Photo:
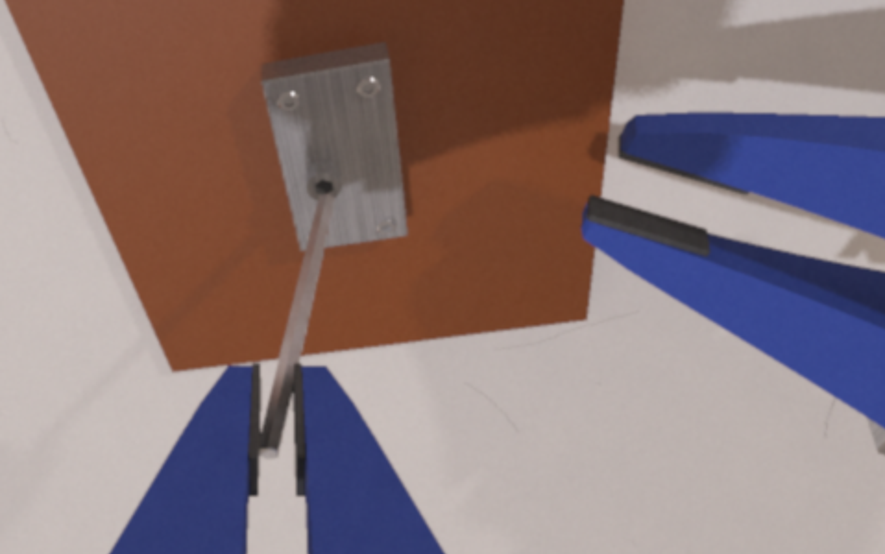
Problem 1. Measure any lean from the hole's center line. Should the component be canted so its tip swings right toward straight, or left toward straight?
Left
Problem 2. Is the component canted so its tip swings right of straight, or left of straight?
Right
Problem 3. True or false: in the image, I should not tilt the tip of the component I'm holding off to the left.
False
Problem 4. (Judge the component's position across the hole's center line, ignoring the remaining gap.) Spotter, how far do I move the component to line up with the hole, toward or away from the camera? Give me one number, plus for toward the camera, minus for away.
+2.4 mm
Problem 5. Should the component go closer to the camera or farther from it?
Closer
